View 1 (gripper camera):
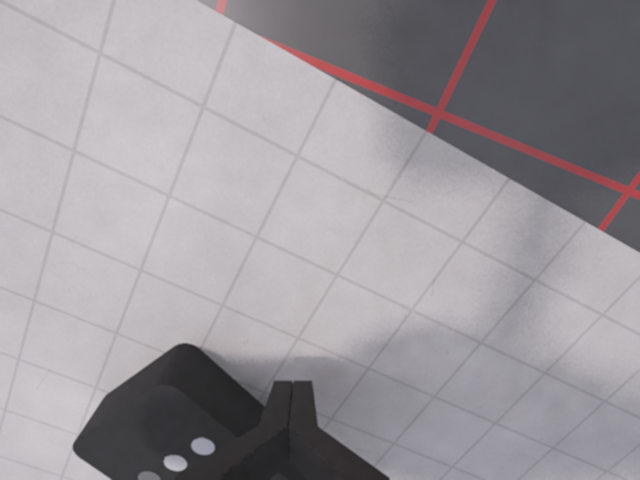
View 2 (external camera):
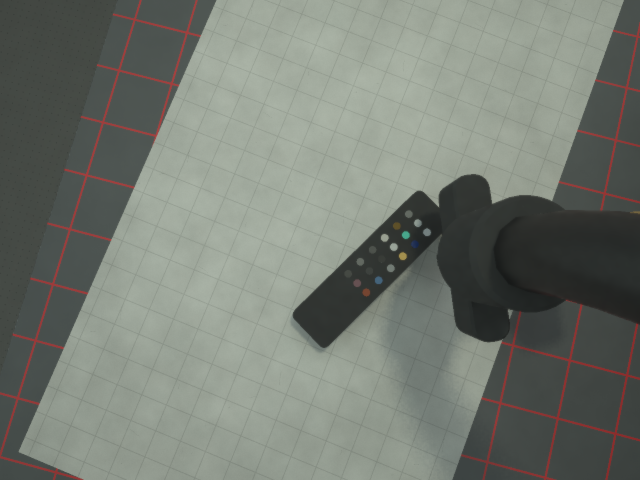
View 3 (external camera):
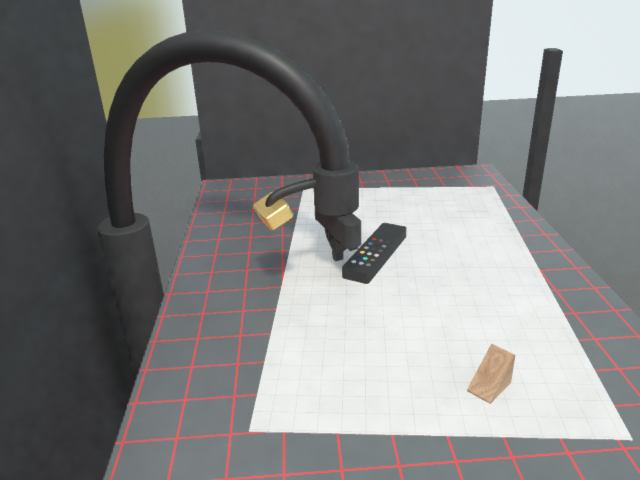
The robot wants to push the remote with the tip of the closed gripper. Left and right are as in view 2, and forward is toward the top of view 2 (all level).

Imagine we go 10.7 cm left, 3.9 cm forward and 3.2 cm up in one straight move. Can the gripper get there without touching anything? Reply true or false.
false
